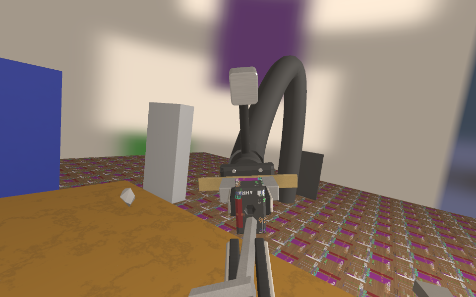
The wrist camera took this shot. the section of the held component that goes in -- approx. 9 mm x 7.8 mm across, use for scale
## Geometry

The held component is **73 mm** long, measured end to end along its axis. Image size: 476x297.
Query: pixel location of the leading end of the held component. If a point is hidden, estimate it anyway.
[251, 221]

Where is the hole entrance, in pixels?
[250, 209]

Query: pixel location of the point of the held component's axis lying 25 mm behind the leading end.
[249, 238]

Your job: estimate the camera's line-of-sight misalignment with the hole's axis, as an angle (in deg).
24

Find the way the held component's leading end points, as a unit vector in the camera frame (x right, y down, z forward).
[0.11, -0.09, 0.99]

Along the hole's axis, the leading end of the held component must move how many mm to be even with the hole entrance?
26.7 mm

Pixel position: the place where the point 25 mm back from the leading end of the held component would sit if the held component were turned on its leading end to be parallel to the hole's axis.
[253, 240]

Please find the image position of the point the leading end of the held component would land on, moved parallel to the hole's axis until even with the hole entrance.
[249, 207]

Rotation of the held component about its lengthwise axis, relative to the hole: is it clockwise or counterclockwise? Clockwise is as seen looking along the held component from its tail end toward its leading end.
counterclockwise

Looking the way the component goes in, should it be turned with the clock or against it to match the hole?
With it

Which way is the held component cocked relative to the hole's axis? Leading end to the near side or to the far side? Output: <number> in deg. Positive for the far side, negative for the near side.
3

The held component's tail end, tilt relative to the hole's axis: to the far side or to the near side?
near side

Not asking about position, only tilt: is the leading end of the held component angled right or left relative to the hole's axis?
right

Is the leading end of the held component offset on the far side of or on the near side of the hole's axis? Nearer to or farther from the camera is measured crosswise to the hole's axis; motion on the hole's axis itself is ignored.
near side
